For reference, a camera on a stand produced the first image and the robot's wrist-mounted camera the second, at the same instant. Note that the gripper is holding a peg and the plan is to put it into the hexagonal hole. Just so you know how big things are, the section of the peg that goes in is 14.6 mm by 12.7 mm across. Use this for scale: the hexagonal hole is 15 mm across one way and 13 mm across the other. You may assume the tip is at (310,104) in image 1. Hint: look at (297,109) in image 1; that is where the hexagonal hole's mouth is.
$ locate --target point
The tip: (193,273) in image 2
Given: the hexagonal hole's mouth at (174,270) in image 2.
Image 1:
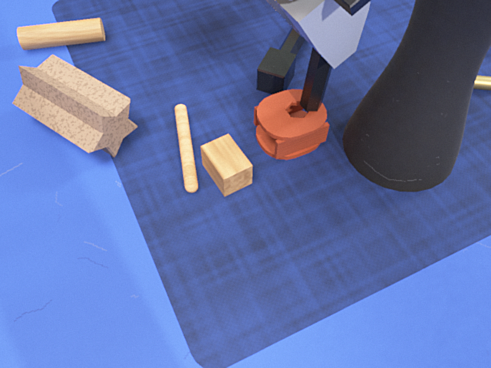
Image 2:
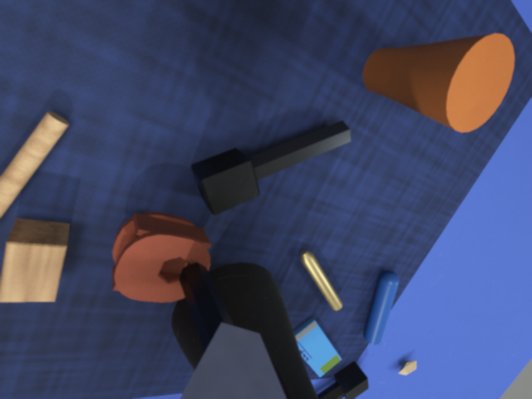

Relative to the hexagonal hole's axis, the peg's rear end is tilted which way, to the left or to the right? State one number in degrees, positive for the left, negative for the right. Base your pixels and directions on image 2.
-1
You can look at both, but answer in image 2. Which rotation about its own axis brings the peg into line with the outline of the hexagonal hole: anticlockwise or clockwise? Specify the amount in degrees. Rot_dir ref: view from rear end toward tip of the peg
Clockwise, 8°
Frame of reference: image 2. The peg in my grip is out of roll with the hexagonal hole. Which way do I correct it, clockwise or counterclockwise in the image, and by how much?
Clockwise, by 8°.
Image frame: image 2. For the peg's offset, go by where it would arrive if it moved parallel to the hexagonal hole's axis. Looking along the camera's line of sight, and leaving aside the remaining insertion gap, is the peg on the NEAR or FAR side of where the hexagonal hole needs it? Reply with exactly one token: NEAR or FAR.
FAR
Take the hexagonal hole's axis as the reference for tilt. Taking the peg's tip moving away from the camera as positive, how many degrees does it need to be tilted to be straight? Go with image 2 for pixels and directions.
3°
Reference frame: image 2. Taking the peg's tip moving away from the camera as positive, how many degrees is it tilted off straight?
-3°
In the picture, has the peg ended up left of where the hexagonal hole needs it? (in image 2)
No
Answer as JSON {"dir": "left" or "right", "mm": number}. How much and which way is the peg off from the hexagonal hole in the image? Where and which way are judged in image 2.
{"dir": "right", "mm": 8}
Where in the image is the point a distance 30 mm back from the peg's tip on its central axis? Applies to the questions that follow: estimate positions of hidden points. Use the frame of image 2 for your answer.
(211,318)
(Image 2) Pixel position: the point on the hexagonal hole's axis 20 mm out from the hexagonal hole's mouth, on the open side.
(183,298)
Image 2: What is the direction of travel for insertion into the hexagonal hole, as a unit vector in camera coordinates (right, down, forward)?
[-0.42, -0.42, 0.80]
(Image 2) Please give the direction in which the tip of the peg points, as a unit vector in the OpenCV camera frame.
[-0.44, -0.46, 0.77]
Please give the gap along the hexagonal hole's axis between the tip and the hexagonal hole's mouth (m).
0.001 m
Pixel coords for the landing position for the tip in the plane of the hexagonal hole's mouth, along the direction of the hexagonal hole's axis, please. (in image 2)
(192,272)
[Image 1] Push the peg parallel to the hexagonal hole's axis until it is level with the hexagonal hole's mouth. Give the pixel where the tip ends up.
(310,104)
